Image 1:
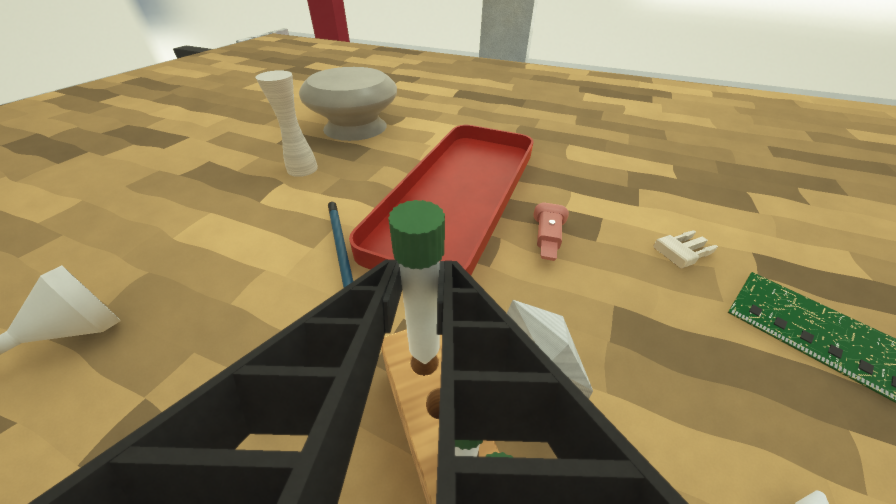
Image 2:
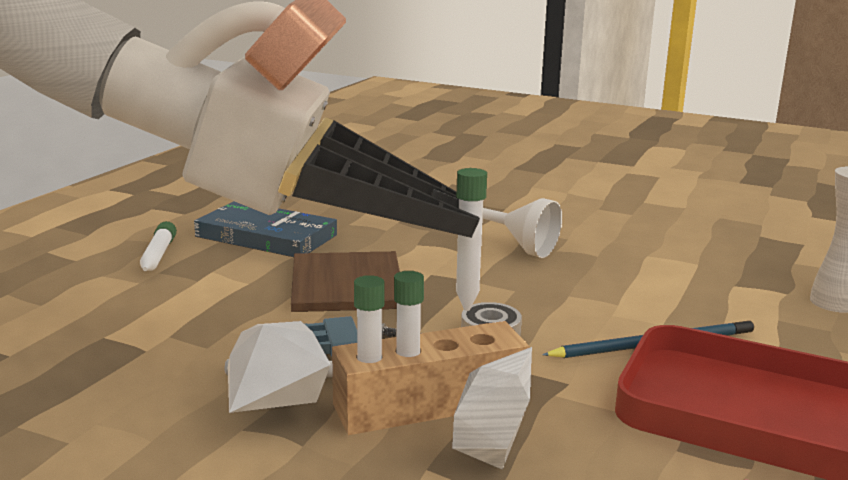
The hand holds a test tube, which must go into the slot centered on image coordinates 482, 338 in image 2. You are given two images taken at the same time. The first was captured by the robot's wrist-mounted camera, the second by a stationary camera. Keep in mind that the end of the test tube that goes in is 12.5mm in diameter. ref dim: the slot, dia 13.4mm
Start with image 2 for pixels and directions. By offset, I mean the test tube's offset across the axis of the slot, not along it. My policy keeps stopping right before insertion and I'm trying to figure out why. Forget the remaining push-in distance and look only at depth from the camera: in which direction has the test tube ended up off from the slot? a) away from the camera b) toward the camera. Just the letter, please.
b
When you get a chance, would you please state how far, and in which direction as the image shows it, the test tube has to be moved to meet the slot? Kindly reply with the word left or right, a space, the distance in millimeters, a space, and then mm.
right 9.1 mm
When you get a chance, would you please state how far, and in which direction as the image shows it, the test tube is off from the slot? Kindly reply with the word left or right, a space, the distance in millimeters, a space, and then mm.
left 9.1 mm
